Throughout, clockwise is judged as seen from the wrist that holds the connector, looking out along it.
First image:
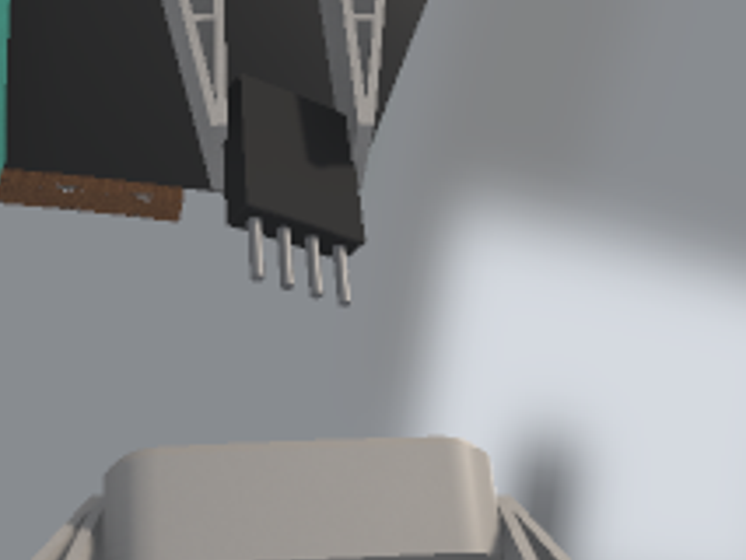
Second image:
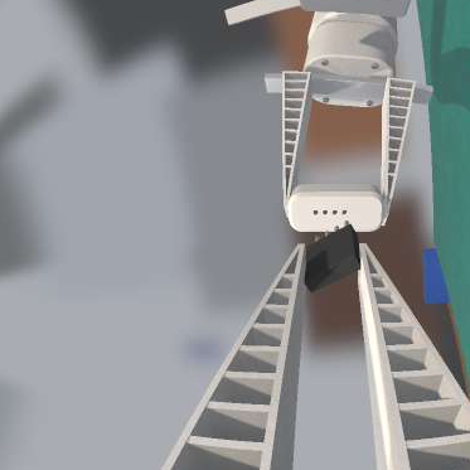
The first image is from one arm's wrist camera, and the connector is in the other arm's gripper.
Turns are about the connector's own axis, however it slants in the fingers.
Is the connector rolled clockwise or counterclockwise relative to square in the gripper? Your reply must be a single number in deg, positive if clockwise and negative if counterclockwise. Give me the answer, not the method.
-29.7

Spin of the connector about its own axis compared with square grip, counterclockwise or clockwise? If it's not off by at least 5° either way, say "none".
counterclockwise
